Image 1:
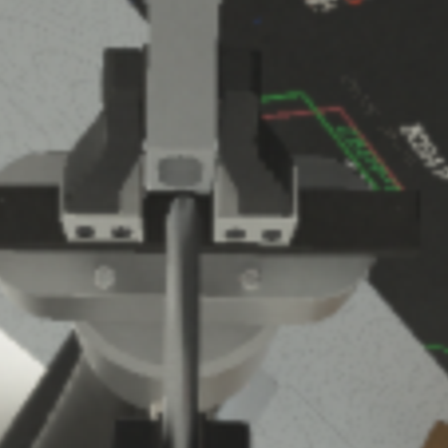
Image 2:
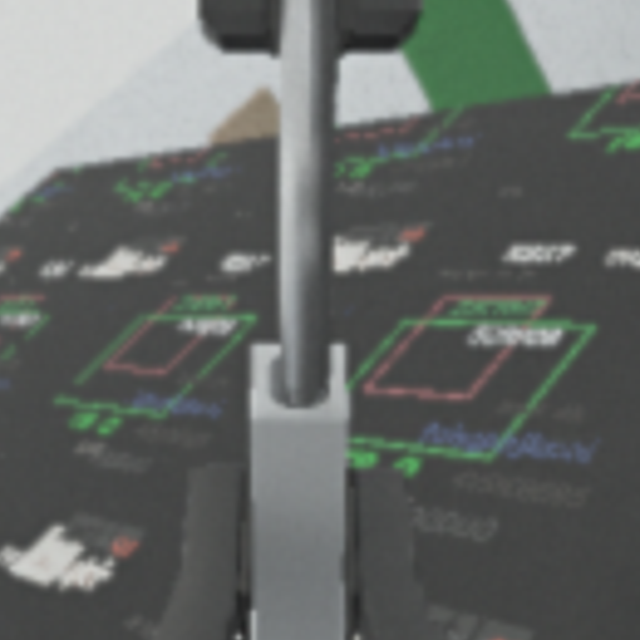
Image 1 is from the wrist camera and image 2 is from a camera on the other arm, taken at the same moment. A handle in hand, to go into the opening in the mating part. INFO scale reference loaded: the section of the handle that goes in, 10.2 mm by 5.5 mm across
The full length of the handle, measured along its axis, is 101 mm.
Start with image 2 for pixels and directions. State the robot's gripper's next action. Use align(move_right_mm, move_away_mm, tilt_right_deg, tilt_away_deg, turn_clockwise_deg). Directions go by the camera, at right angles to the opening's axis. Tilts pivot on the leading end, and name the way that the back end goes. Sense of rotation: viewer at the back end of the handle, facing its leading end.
align(-0.8, 6.3, 0, 0, 0)
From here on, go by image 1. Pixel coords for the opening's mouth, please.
[180, 172]
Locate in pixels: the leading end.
[184, 204]
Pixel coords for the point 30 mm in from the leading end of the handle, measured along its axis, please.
[181, 383]
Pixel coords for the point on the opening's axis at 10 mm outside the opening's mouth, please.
[179, 231]
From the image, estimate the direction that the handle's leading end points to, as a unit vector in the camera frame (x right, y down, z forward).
[0.02, -0.97, 0.25]
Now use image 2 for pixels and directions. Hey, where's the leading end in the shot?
[306, 390]
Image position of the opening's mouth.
[299, 379]
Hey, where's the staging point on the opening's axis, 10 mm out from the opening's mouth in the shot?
[299, 304]
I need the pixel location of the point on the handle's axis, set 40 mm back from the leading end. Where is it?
[309, 34]
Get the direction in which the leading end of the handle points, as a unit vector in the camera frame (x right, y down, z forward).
[0.00, 0.82, 0.57]
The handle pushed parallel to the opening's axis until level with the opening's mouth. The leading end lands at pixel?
[306, 410]
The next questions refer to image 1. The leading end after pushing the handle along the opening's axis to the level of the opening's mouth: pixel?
[184, 188]
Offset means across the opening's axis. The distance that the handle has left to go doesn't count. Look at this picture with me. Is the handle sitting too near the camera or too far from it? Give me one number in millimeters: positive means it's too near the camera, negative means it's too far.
-6.3 mm
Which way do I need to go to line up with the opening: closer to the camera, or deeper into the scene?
Closer to the camera.
